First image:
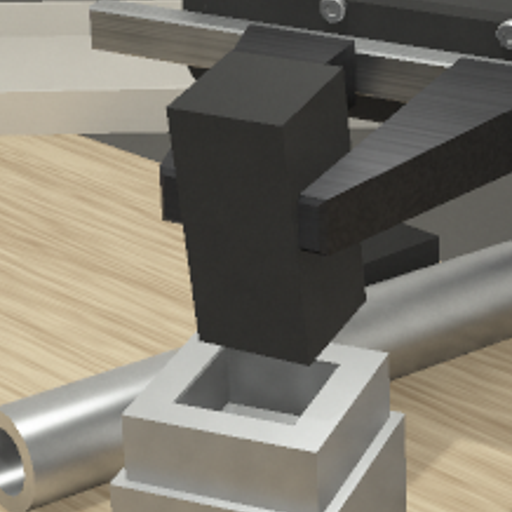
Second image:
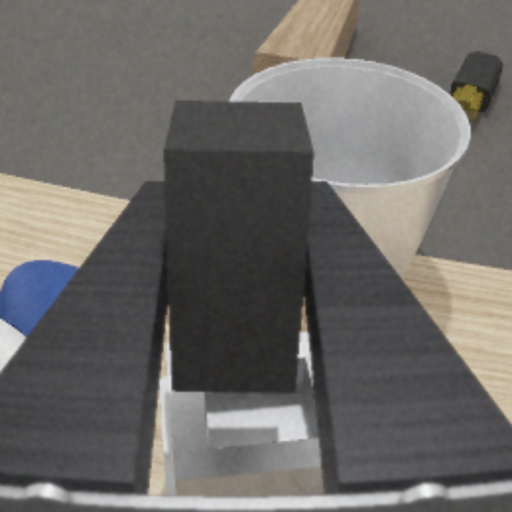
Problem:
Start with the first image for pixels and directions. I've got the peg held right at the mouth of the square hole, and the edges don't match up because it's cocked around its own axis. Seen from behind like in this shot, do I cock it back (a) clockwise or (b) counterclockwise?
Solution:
b

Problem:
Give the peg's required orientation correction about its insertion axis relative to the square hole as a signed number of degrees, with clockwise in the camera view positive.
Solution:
-7°

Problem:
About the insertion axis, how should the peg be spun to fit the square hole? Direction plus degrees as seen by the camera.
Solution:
CCW 7°

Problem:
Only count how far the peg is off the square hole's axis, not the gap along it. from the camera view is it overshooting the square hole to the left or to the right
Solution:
to the right

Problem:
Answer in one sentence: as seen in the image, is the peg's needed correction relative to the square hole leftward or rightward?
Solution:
Its needed correction is leftward.

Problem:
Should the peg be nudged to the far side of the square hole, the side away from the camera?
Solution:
Yes

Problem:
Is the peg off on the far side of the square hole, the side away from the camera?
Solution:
No

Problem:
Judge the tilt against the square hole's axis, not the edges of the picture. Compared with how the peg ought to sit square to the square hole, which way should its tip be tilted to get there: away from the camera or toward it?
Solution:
Toward it

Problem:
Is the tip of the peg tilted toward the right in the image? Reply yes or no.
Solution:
yes

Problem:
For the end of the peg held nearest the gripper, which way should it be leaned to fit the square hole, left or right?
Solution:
right
